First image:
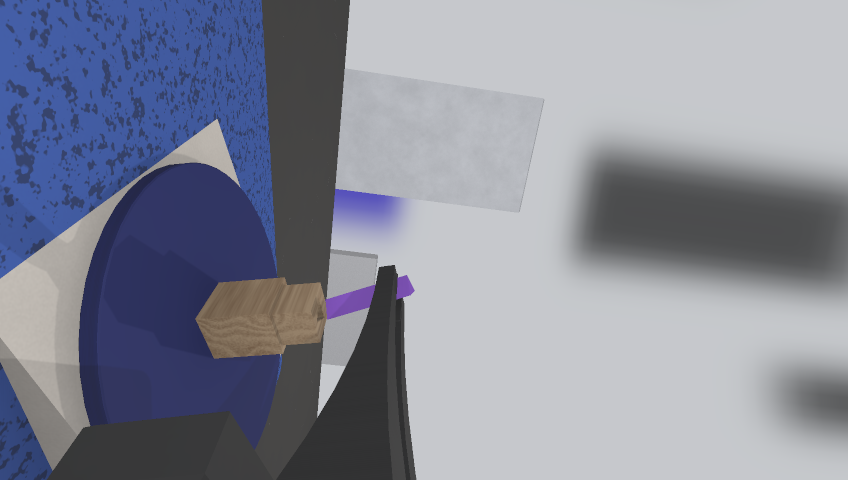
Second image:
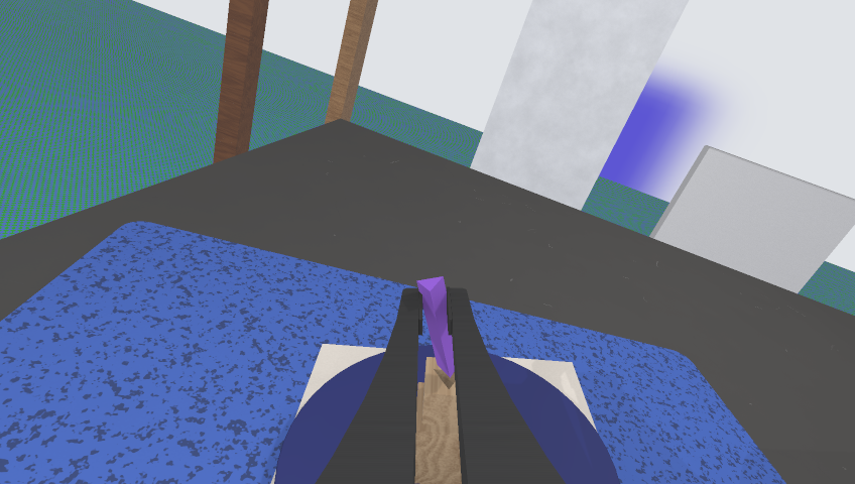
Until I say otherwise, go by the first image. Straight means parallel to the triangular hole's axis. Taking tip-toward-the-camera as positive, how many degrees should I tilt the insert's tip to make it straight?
10 degrees
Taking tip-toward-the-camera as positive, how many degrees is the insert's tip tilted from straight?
-10 degrees
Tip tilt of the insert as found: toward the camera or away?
As found, the tip is tilted 10° away from the camera.
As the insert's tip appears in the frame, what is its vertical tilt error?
Tip tilted down
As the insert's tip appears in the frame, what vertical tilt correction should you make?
Tip tilted up
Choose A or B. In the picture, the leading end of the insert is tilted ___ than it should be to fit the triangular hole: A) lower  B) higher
A
